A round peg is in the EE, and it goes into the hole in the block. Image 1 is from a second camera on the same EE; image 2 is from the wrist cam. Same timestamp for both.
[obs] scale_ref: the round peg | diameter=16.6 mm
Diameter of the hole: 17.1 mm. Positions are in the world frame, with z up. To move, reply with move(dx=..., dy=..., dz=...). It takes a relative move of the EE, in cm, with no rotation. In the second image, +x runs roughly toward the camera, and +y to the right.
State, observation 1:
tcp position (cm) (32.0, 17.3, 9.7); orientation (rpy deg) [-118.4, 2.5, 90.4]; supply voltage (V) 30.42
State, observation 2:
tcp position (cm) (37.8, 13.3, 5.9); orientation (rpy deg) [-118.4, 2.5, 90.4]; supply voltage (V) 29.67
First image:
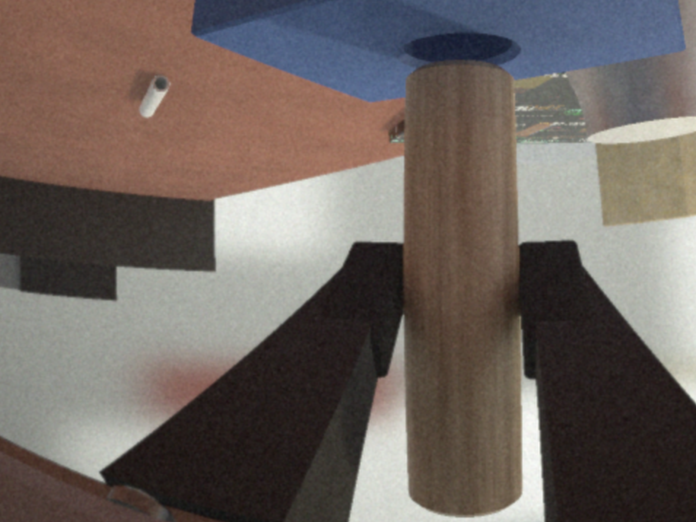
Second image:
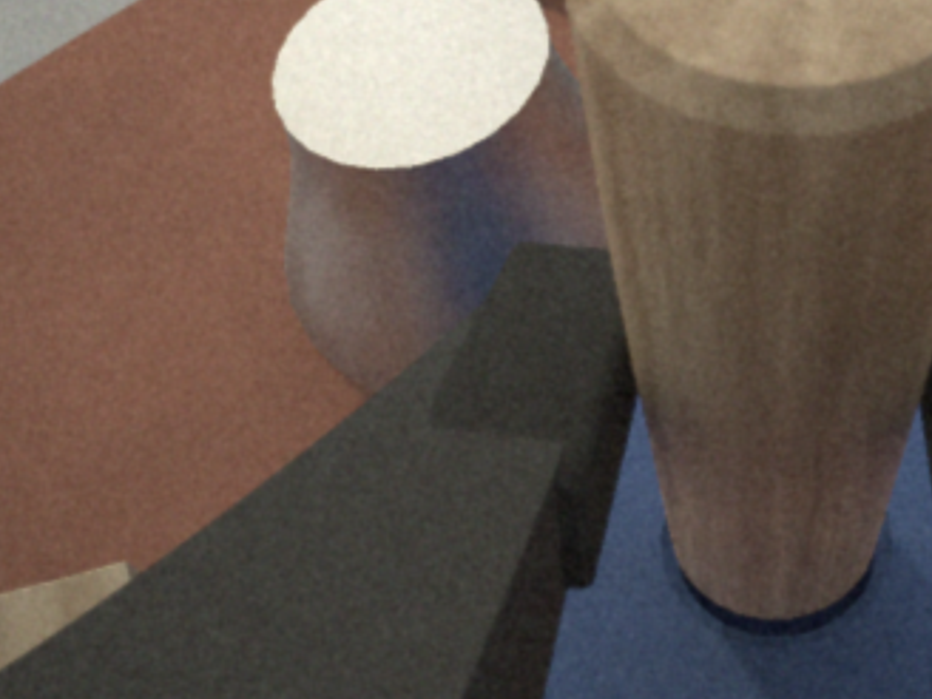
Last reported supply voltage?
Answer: 29.67 V

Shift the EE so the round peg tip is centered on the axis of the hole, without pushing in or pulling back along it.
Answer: move(dx=0.0, dy=0.0, dz=0.0)

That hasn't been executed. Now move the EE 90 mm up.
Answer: move(dx=0.0, dy=0.0, dz=9.0)
